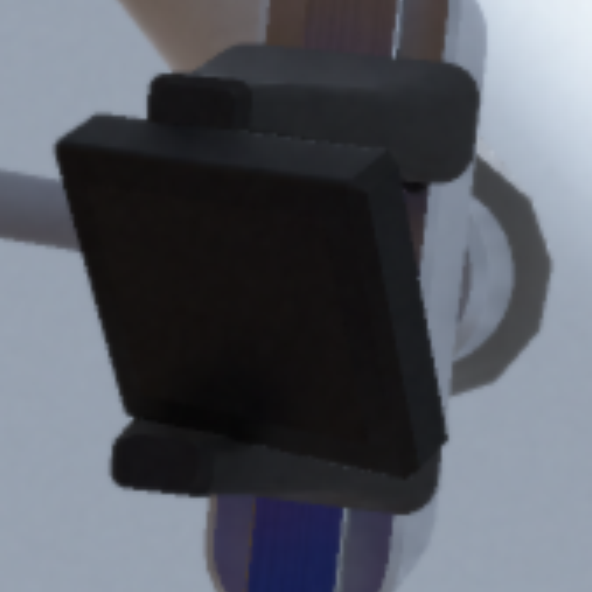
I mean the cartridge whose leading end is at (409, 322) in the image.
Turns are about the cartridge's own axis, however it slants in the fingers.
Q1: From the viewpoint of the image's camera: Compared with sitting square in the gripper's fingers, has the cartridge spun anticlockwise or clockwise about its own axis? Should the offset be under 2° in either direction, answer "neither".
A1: anticlockwise
